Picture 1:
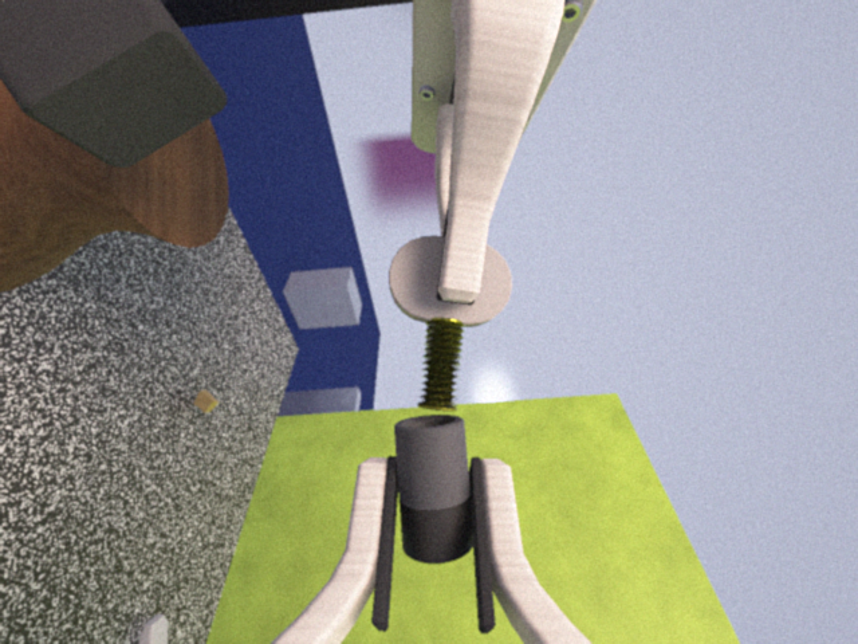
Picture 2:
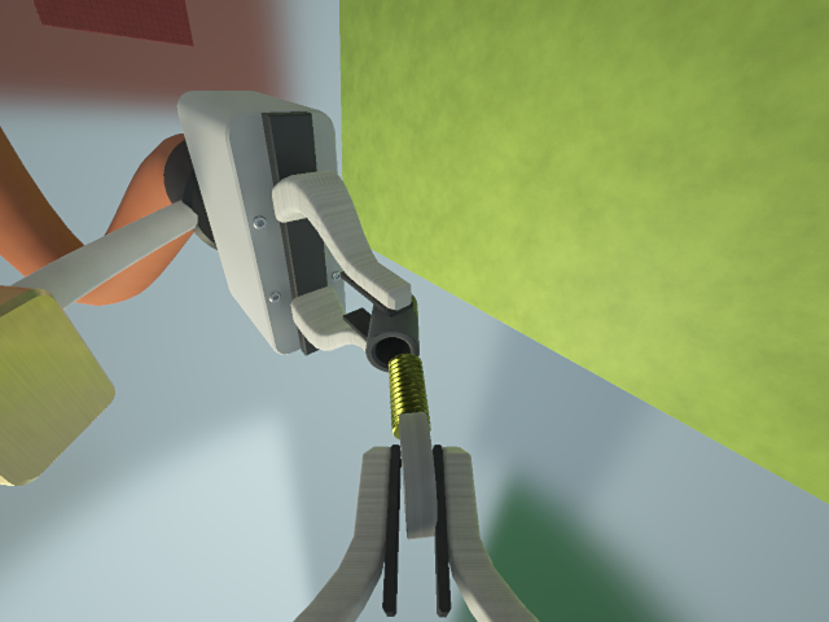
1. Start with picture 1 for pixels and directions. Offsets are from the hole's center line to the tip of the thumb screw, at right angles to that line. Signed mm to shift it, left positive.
2.1 mm
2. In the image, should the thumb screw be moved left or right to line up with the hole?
Left
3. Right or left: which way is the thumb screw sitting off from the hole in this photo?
right
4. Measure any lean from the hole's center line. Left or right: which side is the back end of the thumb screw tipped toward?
Right
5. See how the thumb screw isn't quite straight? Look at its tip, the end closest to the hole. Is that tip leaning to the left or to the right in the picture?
Left
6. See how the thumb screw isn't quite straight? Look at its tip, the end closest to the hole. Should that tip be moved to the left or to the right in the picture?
Right
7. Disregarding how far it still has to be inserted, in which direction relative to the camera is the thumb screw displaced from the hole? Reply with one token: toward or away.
away
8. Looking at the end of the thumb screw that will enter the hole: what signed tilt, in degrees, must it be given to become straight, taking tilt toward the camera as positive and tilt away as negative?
-5°
